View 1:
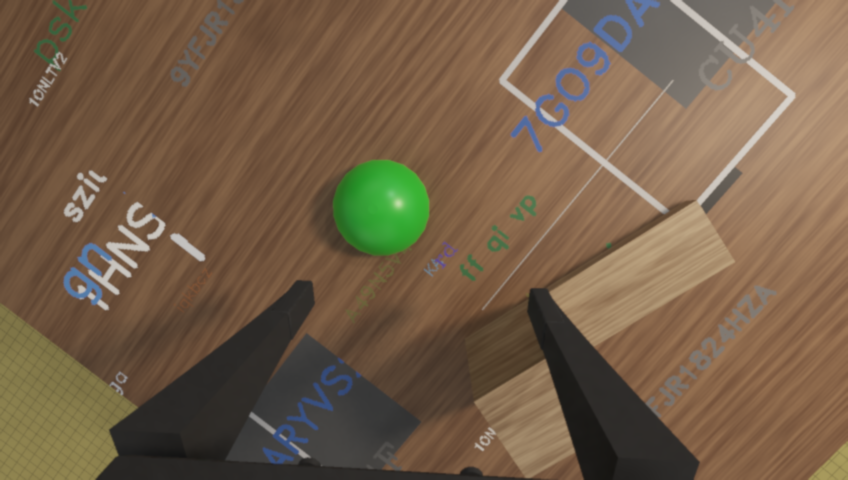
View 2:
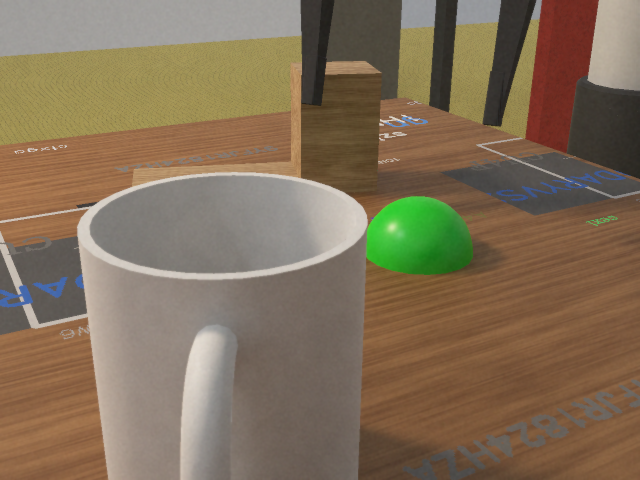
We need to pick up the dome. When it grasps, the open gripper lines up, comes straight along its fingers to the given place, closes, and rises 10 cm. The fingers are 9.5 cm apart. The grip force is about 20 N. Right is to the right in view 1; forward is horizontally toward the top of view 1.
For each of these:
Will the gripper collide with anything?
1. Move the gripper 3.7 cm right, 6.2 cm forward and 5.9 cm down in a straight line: Yes
